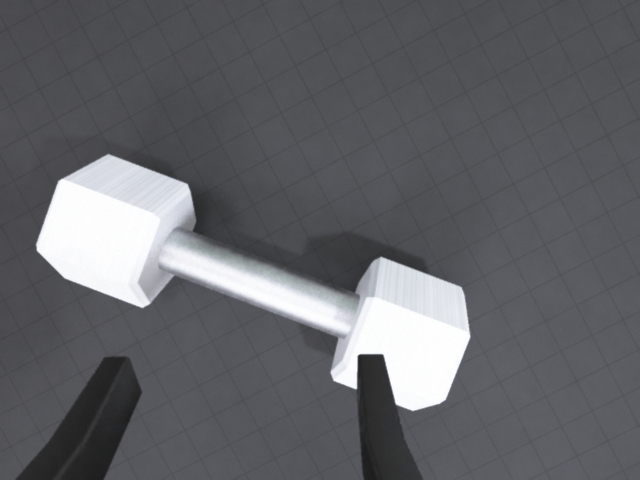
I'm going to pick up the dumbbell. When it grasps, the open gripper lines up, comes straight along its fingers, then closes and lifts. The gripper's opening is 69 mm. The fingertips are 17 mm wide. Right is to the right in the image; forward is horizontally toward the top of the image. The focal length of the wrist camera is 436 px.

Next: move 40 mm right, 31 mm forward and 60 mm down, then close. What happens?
The fingers miss it, and close on air.
